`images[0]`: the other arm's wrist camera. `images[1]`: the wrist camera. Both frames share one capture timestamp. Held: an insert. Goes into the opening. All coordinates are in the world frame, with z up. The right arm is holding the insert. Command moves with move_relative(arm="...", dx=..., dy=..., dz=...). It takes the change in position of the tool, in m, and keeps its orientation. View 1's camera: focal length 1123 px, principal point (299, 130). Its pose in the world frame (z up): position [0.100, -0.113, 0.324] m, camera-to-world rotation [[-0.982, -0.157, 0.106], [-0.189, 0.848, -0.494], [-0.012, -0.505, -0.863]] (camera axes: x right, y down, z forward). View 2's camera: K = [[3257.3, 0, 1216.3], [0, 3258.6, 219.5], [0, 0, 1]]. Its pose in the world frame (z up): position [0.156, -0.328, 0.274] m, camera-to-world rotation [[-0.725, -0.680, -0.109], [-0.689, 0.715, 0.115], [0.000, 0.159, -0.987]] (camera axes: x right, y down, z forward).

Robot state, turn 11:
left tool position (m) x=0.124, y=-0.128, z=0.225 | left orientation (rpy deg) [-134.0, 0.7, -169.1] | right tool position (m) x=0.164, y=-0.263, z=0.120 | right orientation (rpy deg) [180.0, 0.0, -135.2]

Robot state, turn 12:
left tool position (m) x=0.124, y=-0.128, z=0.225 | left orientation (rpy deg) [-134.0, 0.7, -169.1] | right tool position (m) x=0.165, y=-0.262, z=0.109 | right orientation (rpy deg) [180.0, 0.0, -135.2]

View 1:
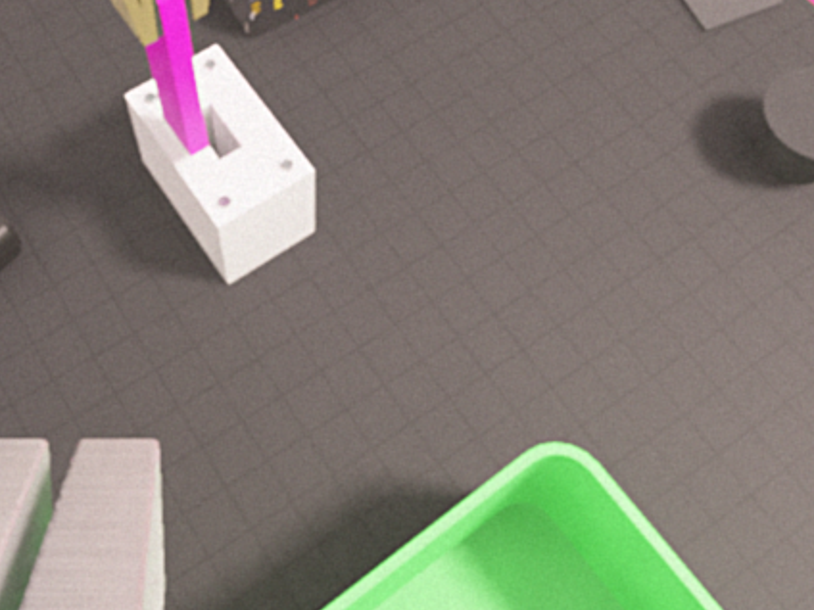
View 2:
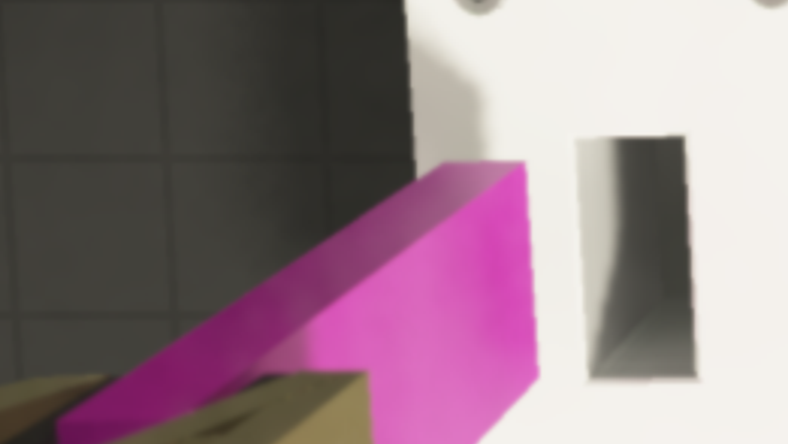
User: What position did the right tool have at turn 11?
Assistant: x=0.164, y=-0.263, z=0.120
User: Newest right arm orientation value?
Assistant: [180.0, 0.0, -135.2]
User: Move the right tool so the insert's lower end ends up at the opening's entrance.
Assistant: move_relative(arm="right", dx=-0.007, dy=-0.006, dz=-0.007)
